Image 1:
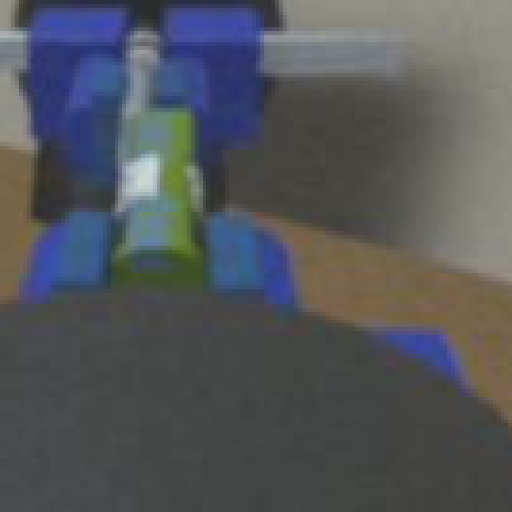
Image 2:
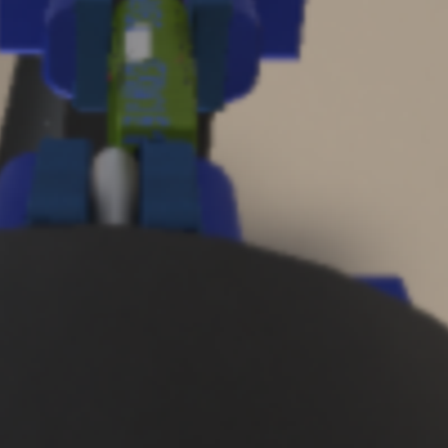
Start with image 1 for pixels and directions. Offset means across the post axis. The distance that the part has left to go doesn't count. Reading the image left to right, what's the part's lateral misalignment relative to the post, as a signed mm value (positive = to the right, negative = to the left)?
+4.9 mm
